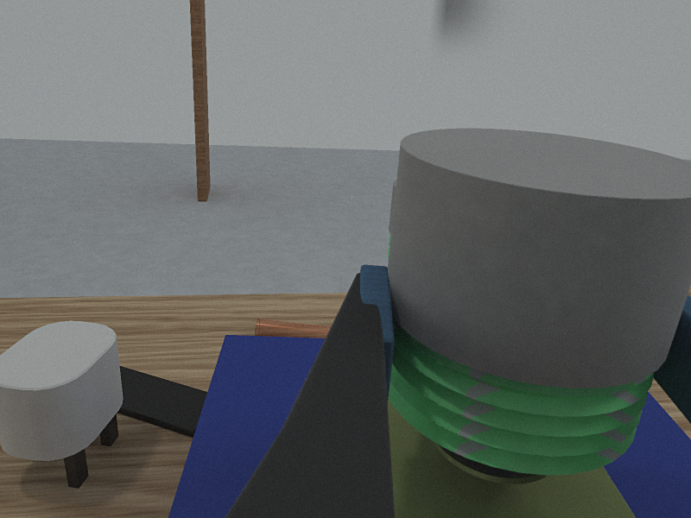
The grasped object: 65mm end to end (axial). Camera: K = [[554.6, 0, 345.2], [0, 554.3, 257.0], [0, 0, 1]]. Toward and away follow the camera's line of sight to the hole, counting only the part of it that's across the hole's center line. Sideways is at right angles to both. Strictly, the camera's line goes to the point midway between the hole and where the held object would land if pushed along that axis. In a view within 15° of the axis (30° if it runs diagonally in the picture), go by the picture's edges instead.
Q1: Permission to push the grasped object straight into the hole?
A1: Not yet. Shift the grasped object 10.2 mm away from the camera. Then slide it straight in.

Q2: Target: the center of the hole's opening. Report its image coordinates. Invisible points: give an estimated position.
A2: (492, 435)

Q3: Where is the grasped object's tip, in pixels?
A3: (493, 430)

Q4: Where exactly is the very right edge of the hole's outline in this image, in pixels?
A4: (560, 454)

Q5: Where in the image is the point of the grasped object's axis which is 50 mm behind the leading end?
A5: (534, 230)

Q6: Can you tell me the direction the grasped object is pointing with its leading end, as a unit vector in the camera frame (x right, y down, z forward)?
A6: [-0.06, 0.92, 0.38]

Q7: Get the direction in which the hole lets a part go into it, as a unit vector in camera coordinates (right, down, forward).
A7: [-0.06, 0.92, 0.38]

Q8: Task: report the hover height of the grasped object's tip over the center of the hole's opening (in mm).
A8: 9.2 mm

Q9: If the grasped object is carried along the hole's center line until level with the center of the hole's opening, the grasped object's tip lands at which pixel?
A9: (486, 461)

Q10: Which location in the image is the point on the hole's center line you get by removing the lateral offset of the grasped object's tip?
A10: (498, 405)
